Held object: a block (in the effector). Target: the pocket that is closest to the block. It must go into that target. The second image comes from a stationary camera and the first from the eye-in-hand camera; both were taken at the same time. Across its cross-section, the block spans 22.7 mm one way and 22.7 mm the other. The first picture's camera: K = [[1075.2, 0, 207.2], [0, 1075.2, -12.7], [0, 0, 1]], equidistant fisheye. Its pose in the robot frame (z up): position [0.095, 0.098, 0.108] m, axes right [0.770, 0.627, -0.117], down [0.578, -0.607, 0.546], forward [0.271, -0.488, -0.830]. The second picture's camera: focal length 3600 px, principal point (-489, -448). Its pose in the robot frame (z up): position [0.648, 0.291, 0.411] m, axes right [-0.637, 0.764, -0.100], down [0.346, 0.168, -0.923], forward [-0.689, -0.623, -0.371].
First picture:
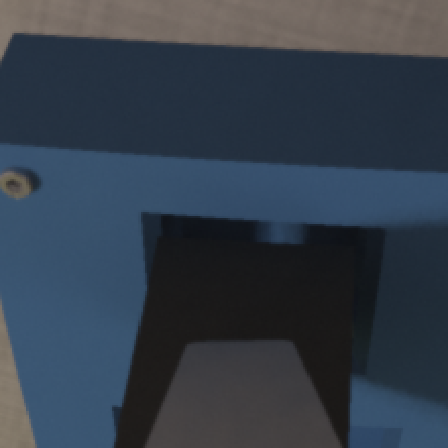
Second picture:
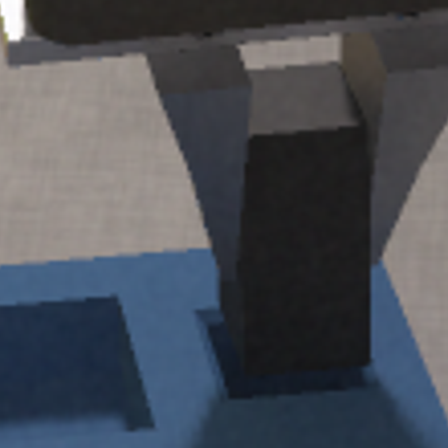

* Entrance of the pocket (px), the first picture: (260, 300)
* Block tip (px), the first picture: (256, 302)
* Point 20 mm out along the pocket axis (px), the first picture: (245, 433)
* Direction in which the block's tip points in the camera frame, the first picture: [0.12, -0.54, 0.83]
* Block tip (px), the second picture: (294, 336)
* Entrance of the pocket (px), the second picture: (284, 347)
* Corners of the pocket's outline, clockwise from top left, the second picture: (204, 314), (338, 303), (367, 381), (229, 393)
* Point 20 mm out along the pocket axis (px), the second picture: (282, 253)
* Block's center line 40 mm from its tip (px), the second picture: (290, 146)
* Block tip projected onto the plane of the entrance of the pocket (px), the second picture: (294, 345)
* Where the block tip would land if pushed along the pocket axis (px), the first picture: (257, 290)
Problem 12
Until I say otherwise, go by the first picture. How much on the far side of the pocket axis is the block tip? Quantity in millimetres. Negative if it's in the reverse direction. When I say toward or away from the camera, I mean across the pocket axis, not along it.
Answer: -1.7
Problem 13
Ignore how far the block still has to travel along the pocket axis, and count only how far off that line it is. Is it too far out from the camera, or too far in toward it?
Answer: Too far in toward the camera, 1.7 mm.
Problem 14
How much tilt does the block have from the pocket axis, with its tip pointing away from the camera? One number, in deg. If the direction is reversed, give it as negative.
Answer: 0
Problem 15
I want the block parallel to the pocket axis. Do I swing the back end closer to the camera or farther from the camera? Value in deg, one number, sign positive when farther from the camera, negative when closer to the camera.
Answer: 0
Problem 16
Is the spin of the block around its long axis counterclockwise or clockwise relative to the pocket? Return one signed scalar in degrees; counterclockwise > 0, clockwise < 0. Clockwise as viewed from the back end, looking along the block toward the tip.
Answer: +1
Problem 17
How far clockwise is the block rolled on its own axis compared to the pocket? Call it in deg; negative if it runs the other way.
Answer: -1
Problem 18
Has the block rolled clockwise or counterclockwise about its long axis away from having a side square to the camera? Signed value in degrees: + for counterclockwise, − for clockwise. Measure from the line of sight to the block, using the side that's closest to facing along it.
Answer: +4
